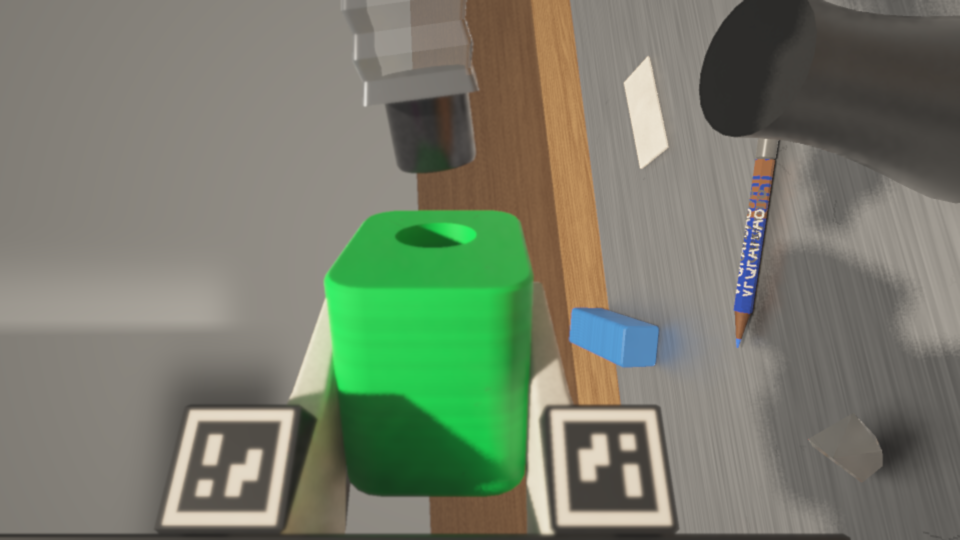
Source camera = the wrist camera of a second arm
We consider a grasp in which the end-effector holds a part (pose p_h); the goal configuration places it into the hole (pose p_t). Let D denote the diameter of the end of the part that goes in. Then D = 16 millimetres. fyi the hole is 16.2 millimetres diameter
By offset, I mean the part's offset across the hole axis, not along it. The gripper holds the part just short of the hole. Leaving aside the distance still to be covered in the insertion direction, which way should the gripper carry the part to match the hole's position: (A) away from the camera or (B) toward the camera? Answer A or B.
B

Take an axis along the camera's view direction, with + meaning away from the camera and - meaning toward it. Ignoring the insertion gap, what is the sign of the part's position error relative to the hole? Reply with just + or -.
+

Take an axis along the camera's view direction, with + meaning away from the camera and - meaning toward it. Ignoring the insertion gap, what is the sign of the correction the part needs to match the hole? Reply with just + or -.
-

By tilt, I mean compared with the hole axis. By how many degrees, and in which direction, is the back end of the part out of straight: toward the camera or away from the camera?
4°, toward the camera

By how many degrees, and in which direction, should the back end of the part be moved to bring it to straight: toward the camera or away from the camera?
4°, away from the camera

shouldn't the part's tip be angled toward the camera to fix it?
yes

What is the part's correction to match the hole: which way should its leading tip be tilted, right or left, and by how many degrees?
Left, 7 degrees

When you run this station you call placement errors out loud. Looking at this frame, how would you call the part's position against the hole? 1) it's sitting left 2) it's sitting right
2

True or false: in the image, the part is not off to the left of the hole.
True
